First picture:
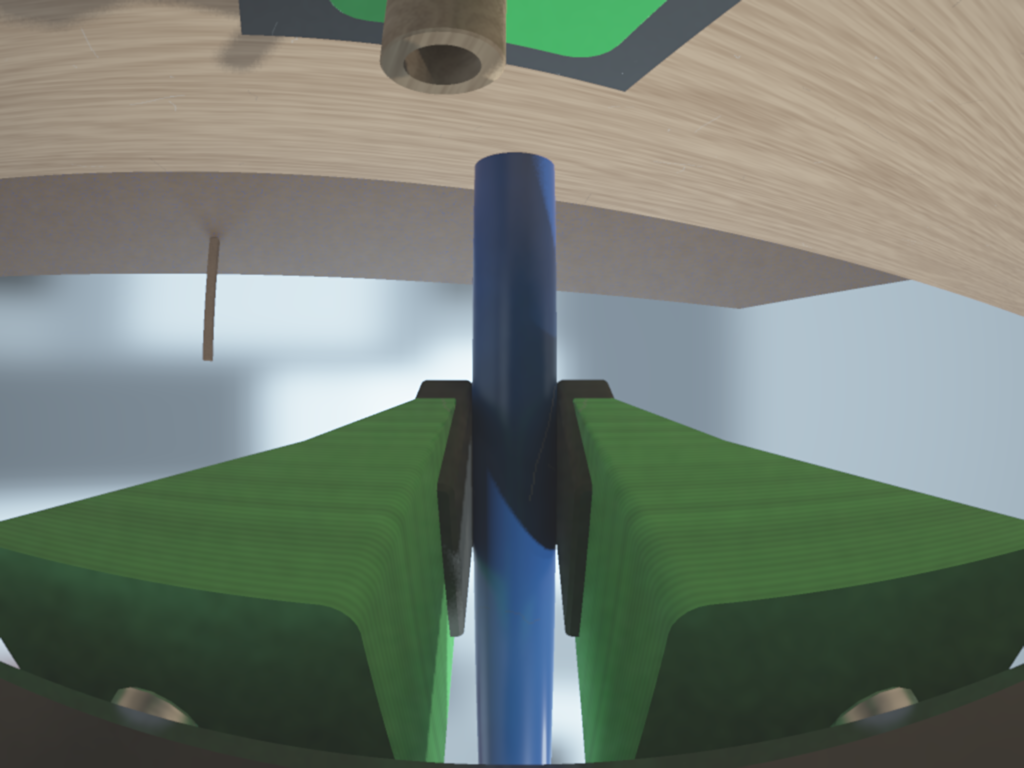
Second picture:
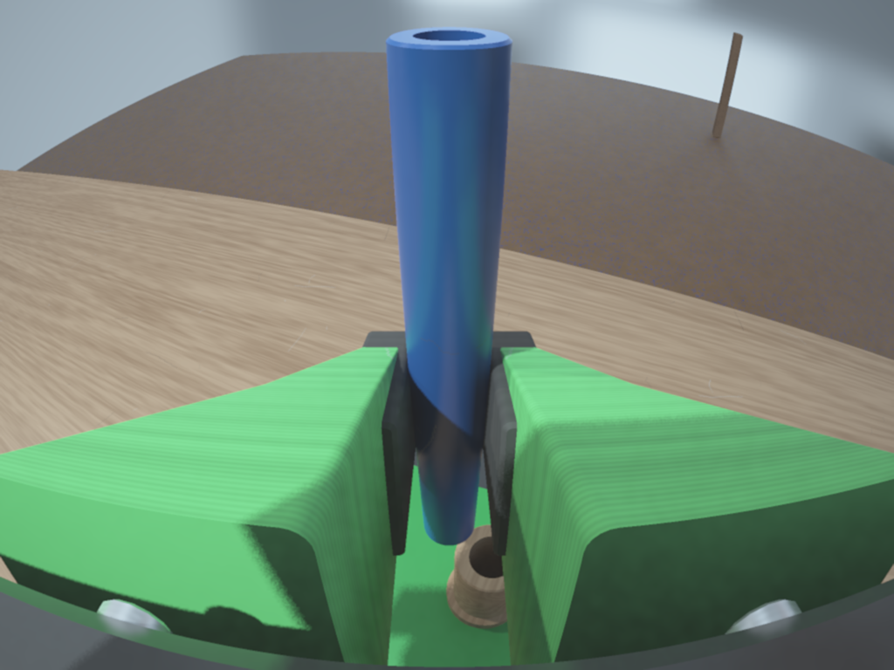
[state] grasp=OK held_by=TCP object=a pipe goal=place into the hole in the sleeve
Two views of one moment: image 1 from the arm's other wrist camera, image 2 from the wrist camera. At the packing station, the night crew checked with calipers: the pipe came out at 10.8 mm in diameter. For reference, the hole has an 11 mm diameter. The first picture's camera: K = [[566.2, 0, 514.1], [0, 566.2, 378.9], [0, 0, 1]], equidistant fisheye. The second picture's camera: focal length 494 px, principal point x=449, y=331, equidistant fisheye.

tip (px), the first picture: x=514, y=168
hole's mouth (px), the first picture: x=442, y=65
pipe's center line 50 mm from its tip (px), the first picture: x=514, y=545
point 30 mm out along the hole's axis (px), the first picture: x=434, y=268
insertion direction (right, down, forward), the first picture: [0.00, -1.00, 0.02]
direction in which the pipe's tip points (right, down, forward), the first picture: [0.00, -1.00, 0.02]
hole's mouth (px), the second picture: x=492, y=557
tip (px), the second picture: x=449, y=522
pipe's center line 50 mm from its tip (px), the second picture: x=449, y=362
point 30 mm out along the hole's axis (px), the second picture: x=504, y=501
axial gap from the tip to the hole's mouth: 15 mm
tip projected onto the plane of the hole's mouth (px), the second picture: x=449, y=548
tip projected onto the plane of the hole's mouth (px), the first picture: x=514, y=72

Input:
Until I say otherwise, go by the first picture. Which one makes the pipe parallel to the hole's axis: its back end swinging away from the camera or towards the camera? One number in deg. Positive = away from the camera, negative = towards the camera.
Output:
0

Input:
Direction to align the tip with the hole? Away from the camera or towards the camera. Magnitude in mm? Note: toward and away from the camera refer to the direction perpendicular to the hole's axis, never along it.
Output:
towards, 2 mm

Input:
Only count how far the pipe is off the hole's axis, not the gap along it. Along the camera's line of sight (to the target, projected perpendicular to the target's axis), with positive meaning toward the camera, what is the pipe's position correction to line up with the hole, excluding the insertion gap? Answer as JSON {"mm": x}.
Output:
{"mm": 2}

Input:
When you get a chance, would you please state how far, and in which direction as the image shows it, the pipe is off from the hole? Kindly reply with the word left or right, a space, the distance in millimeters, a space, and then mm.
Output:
right 10 mm
